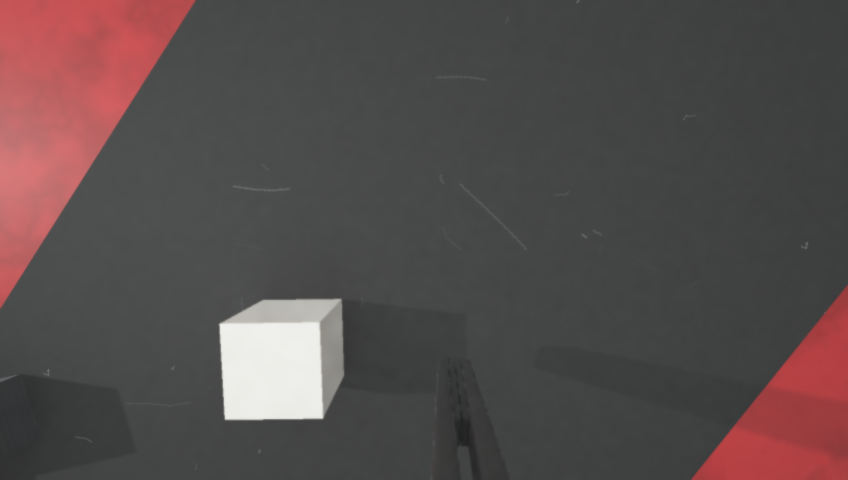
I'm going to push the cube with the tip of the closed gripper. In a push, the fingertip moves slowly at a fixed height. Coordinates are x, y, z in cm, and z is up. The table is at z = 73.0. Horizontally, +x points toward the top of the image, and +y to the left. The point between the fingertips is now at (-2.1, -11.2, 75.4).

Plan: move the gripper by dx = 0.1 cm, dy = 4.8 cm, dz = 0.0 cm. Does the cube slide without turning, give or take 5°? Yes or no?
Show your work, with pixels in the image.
The push goes from (453, 369) to (305, 364).
In the image, it goes mostly left.
The center of mass is at (289, 352). Projected to the push's height, it's at (280, 362).
The push's line passes through the center of mass.
Pushing left, through the center of mass, slides it with almost no turn.
Answer: Yes
